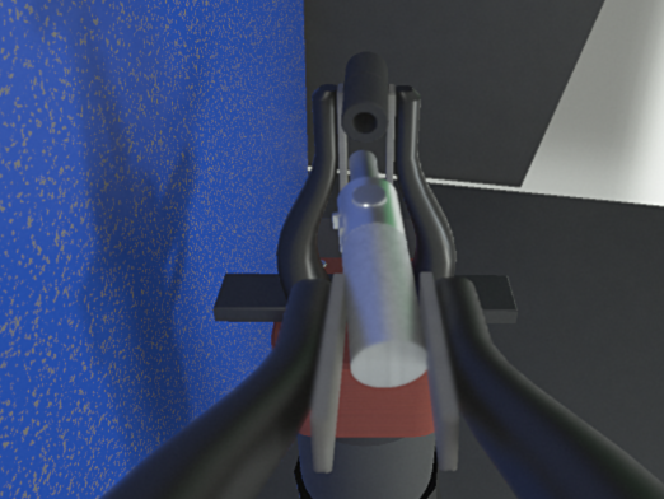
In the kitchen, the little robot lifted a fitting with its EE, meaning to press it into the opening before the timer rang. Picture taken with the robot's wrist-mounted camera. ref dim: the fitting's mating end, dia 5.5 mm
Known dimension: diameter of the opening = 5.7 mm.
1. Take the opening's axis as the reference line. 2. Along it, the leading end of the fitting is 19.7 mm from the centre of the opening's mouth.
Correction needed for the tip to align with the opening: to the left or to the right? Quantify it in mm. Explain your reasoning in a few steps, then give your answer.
Tip at [362, 161], opening at [364, 123]
Gap along the axis ≈ 19.7 mm
Pushed straight in, it lands at [364, 109]
Its miss has a component of 1.0 px to the left
Scale that way ≈ 4.45 px/mm
Offset = 1.0 / 4.45 = 0.2 mm
Final answer: right, 0.2 mm

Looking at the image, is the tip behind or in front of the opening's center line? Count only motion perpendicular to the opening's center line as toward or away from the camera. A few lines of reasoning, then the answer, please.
Tip at [362, 161], opening at [364, 123]
Gap along the axis ≈ 19.7 mm
Pushed straight in, it lands at [364, 109]
Its miss has a component of 13.1 px toward the viewer
Scale that way ≈ 3.89 px/mm
Offset = 13.1 / 3.89 = 3.4 mm
Final answer: in front

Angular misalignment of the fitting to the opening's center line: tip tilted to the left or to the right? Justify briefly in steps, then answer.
Tip at [362, 161]
30 mm back along its center line: [377, 271]
If it were straight, that would be at [357, 271]
The difference has a component of 19.6 px to the right
At about 6.3 px/mm, that's 19.6 / 6.3 = 3.1 mm
Its tail end leans asin(3.1 / 30) = 6° that way, so its tip points to the left
Final answer: left

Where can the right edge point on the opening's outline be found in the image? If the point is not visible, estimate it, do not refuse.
[377, 123]

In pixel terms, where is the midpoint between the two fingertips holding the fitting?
[383, 292]

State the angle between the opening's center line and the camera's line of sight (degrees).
32 degrees

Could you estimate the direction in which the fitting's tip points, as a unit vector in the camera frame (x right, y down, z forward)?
[-0.11, -0.66, 0.74]
